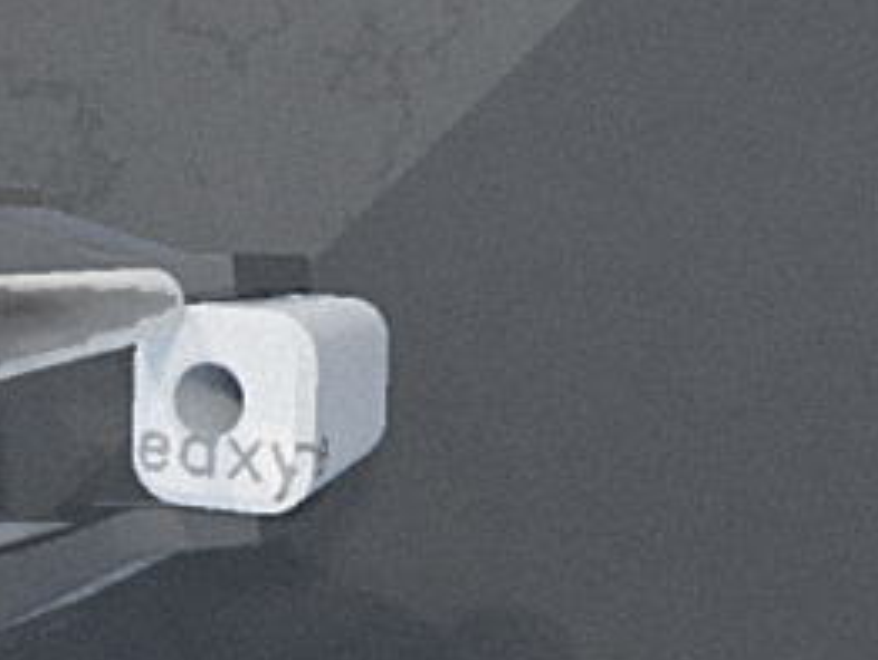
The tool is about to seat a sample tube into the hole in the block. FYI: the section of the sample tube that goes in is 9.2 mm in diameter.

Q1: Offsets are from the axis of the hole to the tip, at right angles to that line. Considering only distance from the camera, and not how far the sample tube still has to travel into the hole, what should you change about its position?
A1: Move it closer to the camera
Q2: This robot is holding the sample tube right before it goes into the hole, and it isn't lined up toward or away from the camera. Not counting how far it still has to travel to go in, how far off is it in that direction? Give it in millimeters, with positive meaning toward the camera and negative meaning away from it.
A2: -4.1 mm
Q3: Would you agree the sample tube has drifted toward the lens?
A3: No
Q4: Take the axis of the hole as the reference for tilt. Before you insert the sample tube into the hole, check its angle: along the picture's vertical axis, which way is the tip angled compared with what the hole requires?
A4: Up
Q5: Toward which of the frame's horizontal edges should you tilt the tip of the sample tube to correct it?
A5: Toward the bottom edge
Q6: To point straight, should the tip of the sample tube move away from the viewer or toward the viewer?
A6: toward
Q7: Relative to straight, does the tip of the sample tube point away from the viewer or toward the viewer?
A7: away
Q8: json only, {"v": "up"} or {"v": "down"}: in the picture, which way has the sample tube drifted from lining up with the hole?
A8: {"v": "up"}
